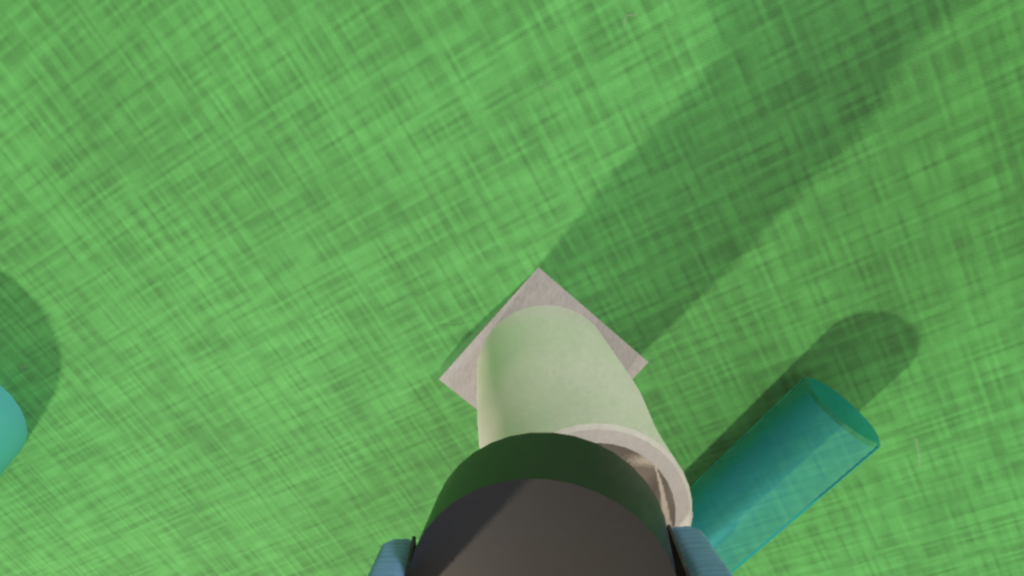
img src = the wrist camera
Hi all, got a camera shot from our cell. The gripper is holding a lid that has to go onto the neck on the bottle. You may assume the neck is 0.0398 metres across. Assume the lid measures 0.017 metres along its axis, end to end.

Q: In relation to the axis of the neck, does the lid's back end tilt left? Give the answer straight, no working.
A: Yes

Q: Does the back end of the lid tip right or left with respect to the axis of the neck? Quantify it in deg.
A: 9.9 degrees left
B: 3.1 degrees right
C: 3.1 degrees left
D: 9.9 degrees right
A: A

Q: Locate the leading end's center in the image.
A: (547, 541)

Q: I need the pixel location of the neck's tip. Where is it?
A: (592, 521)

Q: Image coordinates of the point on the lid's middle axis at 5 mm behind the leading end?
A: (545, 558)

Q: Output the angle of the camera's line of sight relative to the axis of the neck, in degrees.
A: 33.3

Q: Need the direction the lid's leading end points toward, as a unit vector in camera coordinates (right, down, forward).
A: [0.12, -0.22, 0.97]

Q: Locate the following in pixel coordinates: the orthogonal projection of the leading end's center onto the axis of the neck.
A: (597, 537)

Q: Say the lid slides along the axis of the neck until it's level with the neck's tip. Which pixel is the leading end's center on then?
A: (544, 525)
